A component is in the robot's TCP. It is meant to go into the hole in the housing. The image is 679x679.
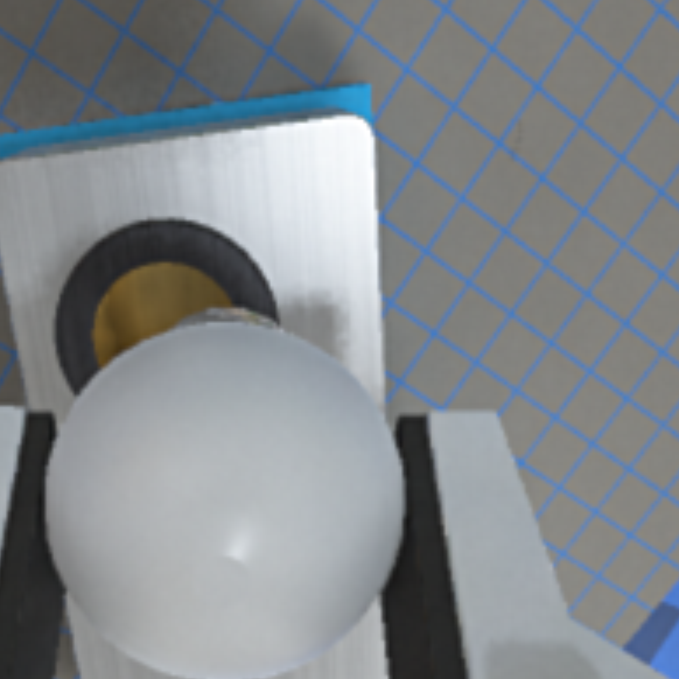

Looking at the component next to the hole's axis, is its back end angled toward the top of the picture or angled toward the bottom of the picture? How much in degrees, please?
0°
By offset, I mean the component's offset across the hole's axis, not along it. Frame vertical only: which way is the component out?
Toward the bottom
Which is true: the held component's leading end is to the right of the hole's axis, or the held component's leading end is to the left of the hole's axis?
Right
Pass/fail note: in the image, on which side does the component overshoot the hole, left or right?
Right
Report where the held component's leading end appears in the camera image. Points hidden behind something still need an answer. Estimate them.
(225, 382)
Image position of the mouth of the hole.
(166, 338)
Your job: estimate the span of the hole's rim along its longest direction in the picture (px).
147
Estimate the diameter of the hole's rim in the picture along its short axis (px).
144
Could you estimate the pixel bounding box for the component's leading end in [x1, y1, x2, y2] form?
[154, 310, 296, 449]
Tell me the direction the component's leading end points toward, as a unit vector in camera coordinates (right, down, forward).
[0.05, -0.43, 0.90]
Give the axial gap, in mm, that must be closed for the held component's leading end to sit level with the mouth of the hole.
Hard to tell when looking along the axis: probably 7 to 21 mm. A side view would help.
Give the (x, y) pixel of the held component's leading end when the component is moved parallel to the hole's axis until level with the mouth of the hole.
(225, 352)
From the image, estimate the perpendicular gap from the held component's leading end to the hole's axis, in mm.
7.3
